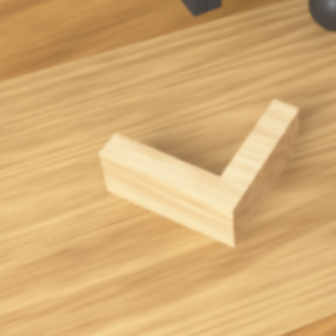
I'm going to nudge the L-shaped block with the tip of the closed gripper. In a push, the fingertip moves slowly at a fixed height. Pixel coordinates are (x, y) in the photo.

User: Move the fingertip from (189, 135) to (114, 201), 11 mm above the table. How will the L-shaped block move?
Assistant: It slides, and turns counterclockwise by about 35° (seen from above).
